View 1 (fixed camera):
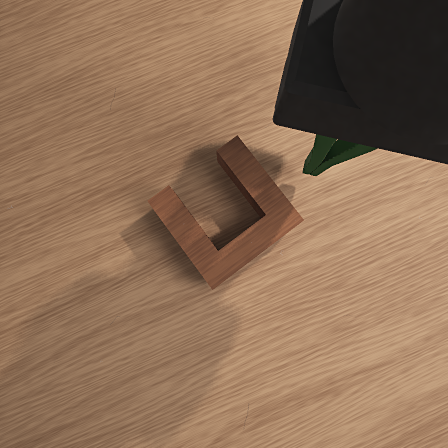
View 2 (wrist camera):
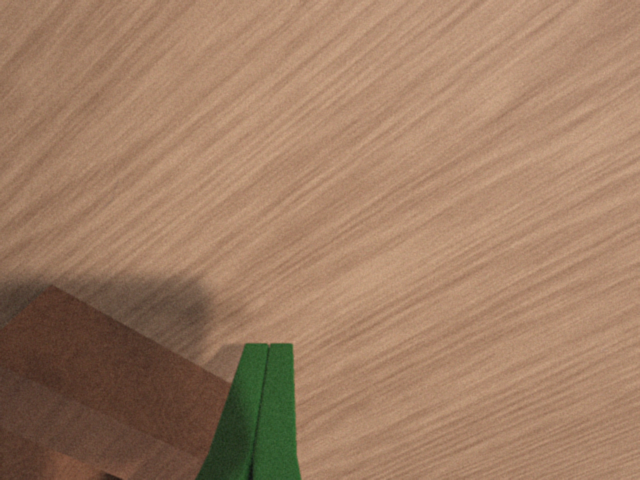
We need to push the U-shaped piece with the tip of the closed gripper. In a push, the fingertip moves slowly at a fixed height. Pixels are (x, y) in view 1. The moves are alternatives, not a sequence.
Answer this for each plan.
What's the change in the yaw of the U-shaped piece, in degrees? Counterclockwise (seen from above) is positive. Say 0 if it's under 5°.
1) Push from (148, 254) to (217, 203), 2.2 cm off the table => -20
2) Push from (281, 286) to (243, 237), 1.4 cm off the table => 0
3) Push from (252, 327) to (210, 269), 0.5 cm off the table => -14
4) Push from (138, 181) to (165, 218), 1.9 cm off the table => 14
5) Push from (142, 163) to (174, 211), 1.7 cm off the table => 13
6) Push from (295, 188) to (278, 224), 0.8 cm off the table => -15
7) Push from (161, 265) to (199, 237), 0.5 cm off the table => 0
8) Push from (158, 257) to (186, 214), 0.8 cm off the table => -17
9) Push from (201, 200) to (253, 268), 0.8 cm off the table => 13
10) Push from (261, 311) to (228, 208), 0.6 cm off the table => 0
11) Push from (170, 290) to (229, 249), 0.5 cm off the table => 17
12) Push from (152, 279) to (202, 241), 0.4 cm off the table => 0
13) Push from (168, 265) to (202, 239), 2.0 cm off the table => 0
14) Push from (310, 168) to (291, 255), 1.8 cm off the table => -24
